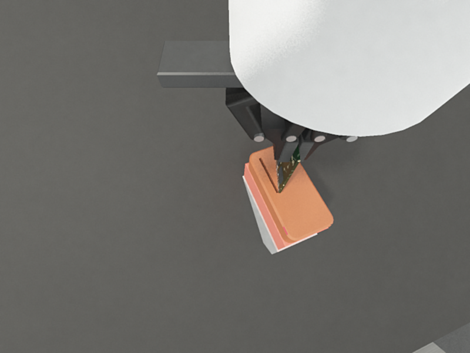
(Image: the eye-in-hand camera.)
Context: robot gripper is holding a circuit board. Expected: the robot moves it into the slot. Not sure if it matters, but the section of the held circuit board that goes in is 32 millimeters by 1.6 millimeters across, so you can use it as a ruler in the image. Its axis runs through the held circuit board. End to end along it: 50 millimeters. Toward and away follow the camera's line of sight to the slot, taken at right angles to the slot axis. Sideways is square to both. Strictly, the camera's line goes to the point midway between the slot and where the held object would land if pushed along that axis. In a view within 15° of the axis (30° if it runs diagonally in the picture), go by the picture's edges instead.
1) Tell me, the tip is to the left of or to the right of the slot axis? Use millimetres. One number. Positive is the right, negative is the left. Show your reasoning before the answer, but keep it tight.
Tip at [277, 173], slot at [268, 174]
Gap along the axis ≈ 4.9 mm
Pushed straight in, it lands at [276, 176]
Its miss has a component of 7.9 px to the right
Scale that way ≈ 1.28 px/mm
Offset = 7.9 / 1.28 = 6.2 mm
Answer: 6.2

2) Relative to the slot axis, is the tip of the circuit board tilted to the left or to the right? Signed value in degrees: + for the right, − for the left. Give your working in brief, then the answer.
Tip at [277, 173]
10 mm back along its center line: [280, 167]
If it were straight, that would be at [280, 167]
The difference has a component of 0.0 px to the right
At about 1.41 px/mm, that's 0.0 / 1.41 = 0.0 mm
Its tail end leans asin(0.0 / 10) = 0° that way
Answer: 0

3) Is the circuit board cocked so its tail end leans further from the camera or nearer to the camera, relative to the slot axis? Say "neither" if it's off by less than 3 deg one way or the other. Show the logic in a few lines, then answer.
Tip at [277, 173]
10 mm back along its center line: [280, 167]
If it were straight, that would be at [280, 167]
The difference has a component of 0.0 px nearer to the camera
At about 1.21 px/mm, that's 0.0 / 1.21 = 0.0 mm
Its tail end leans asin(0.0 / 10) = 0° that way
Answer: neither

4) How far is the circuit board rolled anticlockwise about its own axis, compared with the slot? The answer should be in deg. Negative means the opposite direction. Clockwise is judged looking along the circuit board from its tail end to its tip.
-22
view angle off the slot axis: 27 deg
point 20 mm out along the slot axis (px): [272, 162]
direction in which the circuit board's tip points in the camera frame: [0.00, 0.42, 0.91]
